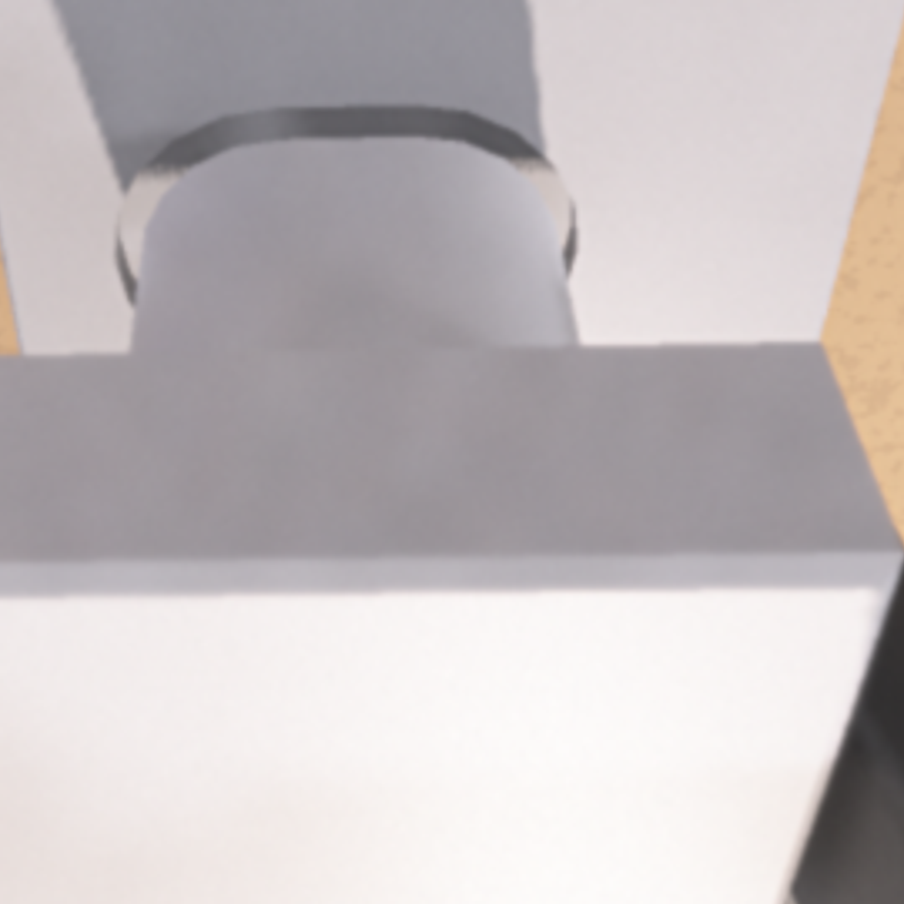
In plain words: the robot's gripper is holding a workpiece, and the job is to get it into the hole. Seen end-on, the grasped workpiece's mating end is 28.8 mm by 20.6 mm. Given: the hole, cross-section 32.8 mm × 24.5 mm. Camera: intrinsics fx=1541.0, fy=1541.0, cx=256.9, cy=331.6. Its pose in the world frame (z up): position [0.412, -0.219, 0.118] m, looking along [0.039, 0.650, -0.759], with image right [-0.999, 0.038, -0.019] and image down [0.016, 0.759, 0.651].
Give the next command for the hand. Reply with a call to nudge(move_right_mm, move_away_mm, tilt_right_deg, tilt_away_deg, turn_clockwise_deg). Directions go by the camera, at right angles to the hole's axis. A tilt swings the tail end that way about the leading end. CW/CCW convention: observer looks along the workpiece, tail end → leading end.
nudge(-0.2, 1.1, 0, 0, 0)
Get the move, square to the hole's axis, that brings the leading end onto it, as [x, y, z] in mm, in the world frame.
[0.2, 1.1, 0.0]
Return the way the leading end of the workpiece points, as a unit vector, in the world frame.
[0.00, 0.00, -1.00]
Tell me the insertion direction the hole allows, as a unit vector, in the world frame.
[0.00, 0.00, -1.00]
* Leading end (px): [348, 263]
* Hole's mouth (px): [344, 254]
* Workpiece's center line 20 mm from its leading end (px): [357, 470]
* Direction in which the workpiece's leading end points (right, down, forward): [0.02, -0.65, 0.76]
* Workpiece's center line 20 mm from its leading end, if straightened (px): [357, 471]
